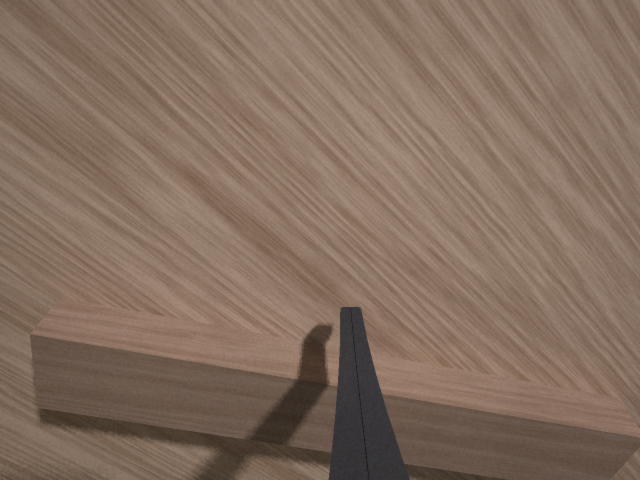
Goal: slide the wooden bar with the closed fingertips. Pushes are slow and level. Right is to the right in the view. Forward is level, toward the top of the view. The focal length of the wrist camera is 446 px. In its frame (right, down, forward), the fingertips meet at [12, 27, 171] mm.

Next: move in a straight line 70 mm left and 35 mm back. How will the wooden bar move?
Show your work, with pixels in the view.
The push goes from [350, 310] to [182, 375].
In the view, it goes mostly left.
The center of mass is at [348, 402].
The push's line passes above the center of mass.
Pushing left, above the center of mass, turns it counterclockwise.
Answer: It slides, and turns counterclockwise by about 10° (seen from above).
